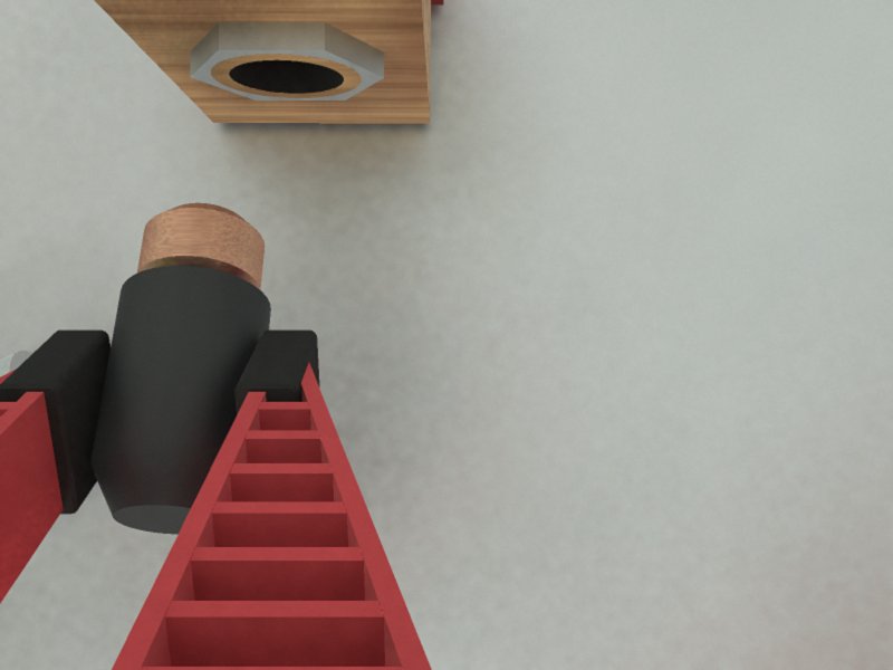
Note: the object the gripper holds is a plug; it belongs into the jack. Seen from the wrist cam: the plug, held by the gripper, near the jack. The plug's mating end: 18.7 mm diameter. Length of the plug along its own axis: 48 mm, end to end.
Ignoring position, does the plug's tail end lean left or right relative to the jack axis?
left
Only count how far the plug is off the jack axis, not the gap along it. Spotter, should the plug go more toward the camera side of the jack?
No
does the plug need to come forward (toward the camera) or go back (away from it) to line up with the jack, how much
back, 4.3 mm
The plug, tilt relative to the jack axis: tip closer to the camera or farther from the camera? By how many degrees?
farther, 24.5°
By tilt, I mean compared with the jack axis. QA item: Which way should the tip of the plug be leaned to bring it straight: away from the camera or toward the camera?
The tip should be leaned 24.5° toward the camera.
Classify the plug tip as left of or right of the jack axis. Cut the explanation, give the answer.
left
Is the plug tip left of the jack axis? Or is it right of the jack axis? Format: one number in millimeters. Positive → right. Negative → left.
-12.6
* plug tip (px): [207, 226]
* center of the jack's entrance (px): [287, 77]
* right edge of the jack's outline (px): [343, 81]
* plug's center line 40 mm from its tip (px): [175, 464]
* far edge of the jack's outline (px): [284, 93]
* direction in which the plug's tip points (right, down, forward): [0.00, -0.89, 0.45]
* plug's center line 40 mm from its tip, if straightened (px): [204, 477]
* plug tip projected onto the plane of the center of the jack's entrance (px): [208, 64]
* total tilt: 24.9°
